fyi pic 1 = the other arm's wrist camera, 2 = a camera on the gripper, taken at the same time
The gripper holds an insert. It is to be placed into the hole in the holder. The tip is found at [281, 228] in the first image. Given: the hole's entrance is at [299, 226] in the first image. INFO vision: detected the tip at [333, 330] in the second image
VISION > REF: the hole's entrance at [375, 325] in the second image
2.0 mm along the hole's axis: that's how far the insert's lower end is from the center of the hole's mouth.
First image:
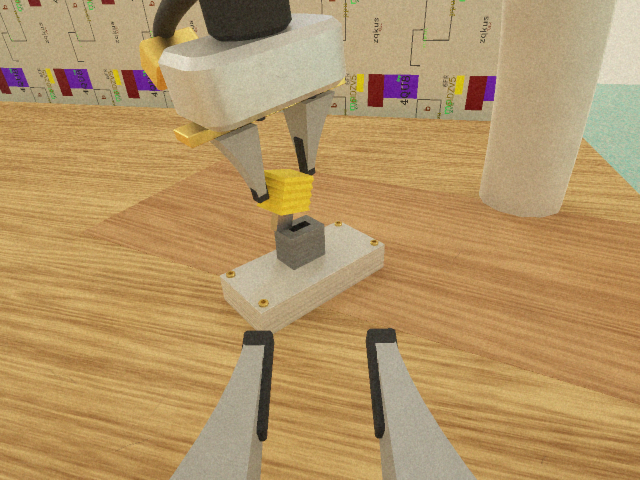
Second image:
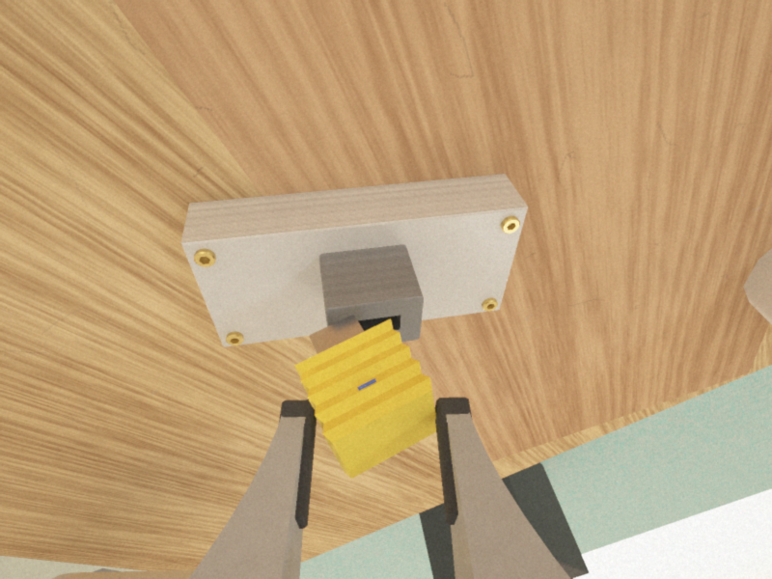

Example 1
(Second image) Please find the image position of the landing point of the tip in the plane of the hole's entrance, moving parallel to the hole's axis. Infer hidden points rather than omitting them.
[332, 325]
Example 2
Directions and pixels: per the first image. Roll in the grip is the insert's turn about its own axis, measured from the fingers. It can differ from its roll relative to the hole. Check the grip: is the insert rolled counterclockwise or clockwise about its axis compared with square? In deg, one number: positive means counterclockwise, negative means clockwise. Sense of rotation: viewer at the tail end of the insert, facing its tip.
+10
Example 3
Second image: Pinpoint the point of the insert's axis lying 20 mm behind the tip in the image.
[360, 381]
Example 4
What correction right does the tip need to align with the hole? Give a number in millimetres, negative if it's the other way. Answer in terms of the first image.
+12
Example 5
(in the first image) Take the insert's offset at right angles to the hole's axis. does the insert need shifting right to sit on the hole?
yes
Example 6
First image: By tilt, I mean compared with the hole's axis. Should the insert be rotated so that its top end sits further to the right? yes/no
no
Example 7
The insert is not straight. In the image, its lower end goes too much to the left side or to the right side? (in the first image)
left
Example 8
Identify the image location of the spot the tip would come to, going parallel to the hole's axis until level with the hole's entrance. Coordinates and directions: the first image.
[281, 231]
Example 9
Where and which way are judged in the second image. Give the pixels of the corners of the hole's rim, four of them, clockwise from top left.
[349, 321], [400, 315], [400, 329], [351, 336]
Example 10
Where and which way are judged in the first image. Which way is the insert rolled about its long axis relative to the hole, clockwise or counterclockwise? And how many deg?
counterclockwise, 9 degrees
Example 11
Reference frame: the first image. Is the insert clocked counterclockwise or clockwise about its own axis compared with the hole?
counterclockwise
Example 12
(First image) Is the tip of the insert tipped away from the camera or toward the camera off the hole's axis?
toward
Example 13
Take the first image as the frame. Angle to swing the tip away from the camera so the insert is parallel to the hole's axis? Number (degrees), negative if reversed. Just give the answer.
+11
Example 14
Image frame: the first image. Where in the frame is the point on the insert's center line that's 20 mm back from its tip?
[284, 199]
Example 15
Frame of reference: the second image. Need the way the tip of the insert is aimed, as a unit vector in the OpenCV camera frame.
[-0.44, -0.61, 0.66]
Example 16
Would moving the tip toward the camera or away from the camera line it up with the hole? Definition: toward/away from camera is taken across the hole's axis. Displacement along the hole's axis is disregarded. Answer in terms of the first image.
away
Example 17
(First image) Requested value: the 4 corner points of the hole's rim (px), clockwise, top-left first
[287, 228], [304, 220], [311, 224], [293, 232]
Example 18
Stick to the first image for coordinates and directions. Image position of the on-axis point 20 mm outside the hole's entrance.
[297, 199]
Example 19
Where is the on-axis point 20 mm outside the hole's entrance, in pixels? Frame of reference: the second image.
[387, 381]
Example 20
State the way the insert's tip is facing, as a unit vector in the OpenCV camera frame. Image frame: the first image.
[-0.15, 0.93, 0.32]
